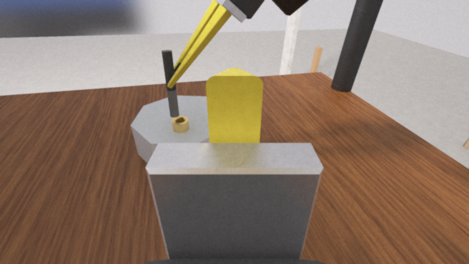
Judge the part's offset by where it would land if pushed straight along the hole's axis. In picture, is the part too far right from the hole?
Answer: No
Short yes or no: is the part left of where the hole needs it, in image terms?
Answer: Yes
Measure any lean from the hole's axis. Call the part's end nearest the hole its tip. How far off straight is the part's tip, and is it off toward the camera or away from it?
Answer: 7°, toward the camera
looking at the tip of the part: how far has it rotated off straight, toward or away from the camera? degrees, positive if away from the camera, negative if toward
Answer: -7°
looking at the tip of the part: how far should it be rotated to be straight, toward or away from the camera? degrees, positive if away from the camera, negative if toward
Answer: +7°
